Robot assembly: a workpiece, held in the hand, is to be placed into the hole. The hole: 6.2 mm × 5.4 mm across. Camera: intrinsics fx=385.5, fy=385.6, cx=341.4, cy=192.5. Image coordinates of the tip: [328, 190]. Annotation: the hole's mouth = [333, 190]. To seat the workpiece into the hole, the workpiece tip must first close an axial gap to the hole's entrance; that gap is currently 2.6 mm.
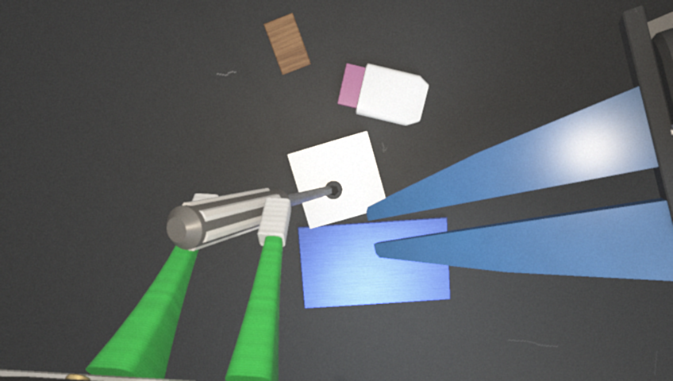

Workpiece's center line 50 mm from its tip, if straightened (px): [322, 202]
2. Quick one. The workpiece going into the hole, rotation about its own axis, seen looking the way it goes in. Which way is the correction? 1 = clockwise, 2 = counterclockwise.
2
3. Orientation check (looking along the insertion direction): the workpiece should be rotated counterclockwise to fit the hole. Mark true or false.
True
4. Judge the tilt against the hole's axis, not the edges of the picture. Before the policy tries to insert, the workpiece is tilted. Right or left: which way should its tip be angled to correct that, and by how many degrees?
Left, 21 degrees
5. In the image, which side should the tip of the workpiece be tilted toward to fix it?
Left
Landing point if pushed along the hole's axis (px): [328, 190]
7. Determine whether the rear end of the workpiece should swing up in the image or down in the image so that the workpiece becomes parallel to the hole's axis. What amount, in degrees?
0 deg
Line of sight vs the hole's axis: 6 deg
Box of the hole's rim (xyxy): [328, 185, 338, 195]
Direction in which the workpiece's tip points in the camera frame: [0.37, -0.11, 0.92]
